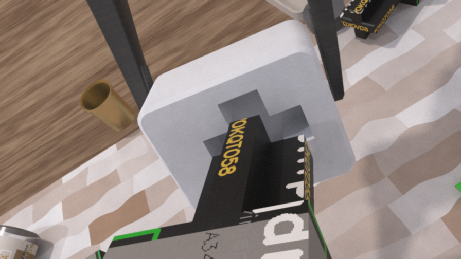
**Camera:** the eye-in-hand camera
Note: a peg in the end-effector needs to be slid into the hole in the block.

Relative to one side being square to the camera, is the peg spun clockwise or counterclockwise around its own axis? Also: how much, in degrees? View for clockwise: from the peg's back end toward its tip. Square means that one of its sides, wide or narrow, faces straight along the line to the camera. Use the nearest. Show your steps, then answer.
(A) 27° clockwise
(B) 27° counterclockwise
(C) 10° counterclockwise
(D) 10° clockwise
Across its tip, its midline runs from [221, 165] to [305, 145]
Square to the camera, that would run from [218, 149] to [306, 162]
So it's rolled about 27° counterclockwise
Answer: B
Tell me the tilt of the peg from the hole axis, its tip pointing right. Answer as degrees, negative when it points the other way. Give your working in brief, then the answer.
Tip at [262, 155]
30 mm back along its center line: [253, 215]
If it were straight, that would be at [264, 212]
The difference has a component of 11.6 px left
At about 3.35 px/mm, that's 11.6 / 3.35 = 3.5 mm
Its back end leans asin(3.5 / 30) = 7° that way, so its tip points right
Answer: 7
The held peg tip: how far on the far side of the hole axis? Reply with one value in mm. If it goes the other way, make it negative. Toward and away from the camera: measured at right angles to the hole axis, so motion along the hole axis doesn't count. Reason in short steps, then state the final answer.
Tip at [262, 155], hole at [258, 139]
Gap along the axis ≈ 8.1 mm
Pushed straight in, it lands at [261, 143]
Its miss has a component of 4.0 px to the far side
Scale that way ≈ 2.24 px/mm
Offset = 4.0 / 2.24 = 1.8 mm
Answer: 1.8
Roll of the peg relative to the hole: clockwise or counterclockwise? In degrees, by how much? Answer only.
3° clockwise
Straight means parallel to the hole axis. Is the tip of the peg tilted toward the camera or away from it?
toward
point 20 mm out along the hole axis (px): [259, 171]
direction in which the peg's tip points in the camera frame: [0.15, -0.54, 0.83]
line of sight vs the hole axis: 32°
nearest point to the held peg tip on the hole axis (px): [258, 151]
